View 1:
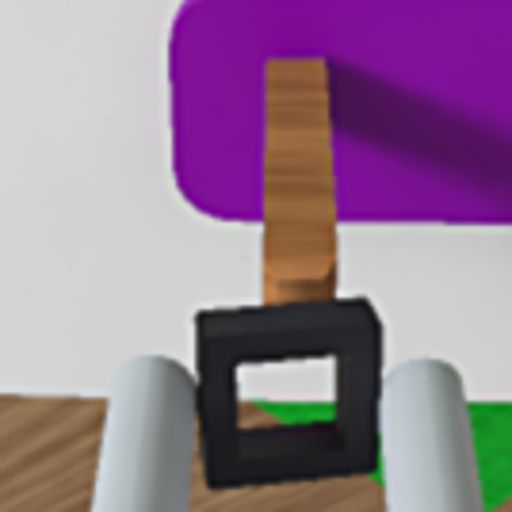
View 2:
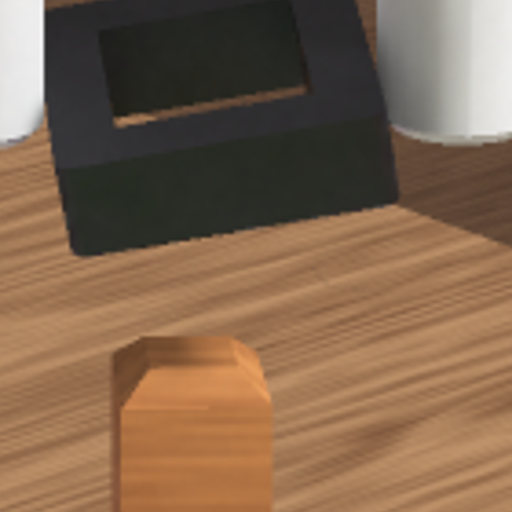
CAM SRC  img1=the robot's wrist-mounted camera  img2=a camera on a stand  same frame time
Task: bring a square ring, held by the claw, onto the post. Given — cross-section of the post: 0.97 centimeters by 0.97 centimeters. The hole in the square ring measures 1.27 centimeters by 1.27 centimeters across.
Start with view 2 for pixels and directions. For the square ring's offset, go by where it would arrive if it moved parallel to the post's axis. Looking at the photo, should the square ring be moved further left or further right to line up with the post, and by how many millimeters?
Further left, 1.9 mm
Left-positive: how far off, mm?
-1.9 mm
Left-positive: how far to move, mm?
1.9 mm
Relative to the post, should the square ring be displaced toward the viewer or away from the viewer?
Toward the viewer
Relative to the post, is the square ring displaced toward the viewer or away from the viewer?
Away from the viewer
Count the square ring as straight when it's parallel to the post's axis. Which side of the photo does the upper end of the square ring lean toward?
The left.
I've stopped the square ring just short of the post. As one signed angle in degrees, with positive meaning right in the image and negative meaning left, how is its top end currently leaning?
-9°
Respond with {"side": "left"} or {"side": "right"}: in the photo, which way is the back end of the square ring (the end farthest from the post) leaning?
{"side": "left"}
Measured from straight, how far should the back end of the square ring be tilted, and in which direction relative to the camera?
12°, away from the camera
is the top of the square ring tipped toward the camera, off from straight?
yes
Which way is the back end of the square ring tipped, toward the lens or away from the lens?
Toward the lens
